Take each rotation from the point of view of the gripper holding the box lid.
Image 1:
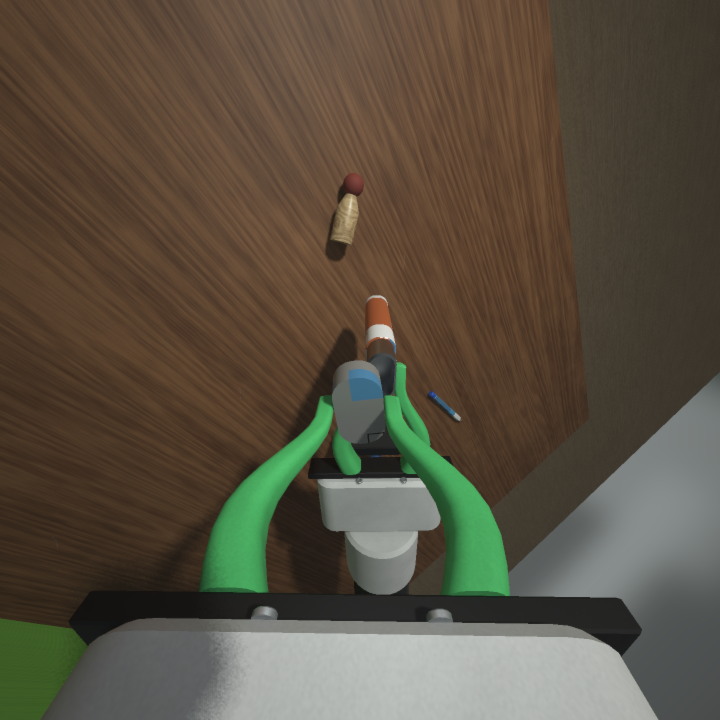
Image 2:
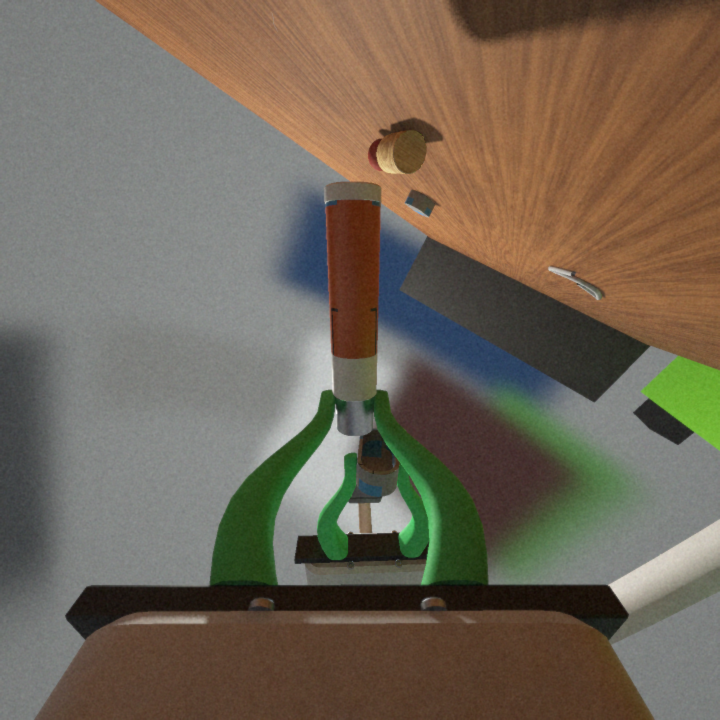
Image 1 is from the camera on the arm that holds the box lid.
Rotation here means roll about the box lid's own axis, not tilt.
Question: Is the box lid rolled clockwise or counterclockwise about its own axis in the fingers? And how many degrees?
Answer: 5.9 degrees counterclockwise

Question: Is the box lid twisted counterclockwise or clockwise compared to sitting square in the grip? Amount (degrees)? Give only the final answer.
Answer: 5.9 degrees counterclockwise
